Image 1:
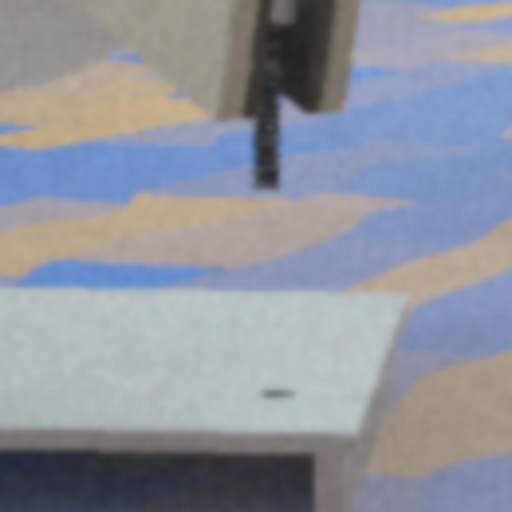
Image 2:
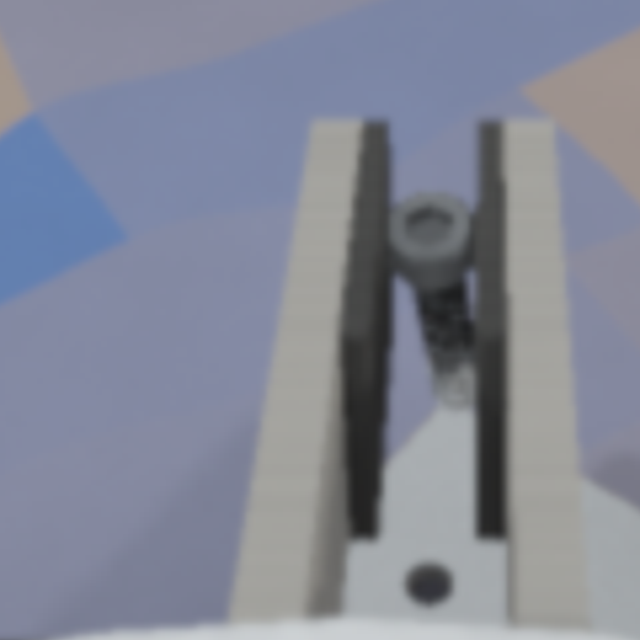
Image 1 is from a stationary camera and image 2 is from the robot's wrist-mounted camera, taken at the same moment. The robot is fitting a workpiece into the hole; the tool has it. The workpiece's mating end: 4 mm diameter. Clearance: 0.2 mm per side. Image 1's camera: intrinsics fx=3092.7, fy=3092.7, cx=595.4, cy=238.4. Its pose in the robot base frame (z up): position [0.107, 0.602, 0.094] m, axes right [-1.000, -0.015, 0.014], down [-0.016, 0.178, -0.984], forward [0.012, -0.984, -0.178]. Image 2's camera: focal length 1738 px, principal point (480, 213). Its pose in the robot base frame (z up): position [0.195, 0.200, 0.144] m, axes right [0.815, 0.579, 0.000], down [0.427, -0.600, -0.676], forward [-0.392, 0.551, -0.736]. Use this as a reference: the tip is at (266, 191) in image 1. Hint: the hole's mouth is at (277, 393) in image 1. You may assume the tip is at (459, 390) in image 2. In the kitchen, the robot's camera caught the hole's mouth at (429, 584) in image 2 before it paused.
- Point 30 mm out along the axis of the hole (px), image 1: (276, 132)
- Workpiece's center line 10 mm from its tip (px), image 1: (267, 100)
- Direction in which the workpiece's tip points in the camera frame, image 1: [-0.01, 1.00, 0.03]
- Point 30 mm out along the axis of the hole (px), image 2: (420, 369)
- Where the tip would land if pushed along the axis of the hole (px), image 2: (461, 557)
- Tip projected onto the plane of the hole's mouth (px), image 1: (267, 400)
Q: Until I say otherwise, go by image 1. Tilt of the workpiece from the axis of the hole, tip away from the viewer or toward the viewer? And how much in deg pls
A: 8° toward
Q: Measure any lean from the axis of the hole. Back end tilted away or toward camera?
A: away
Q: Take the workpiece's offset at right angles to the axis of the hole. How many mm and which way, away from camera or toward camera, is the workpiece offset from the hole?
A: 3.6 mm toward the camera.
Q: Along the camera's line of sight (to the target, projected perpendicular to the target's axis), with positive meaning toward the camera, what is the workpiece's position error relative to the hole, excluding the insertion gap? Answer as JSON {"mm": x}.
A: {"mm": 3.6}
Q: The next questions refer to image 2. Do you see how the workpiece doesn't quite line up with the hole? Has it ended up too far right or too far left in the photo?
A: It's ended up too far right.
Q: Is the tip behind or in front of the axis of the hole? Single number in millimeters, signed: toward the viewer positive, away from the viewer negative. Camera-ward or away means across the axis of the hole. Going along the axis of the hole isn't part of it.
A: -2.5
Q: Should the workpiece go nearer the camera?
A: Yes
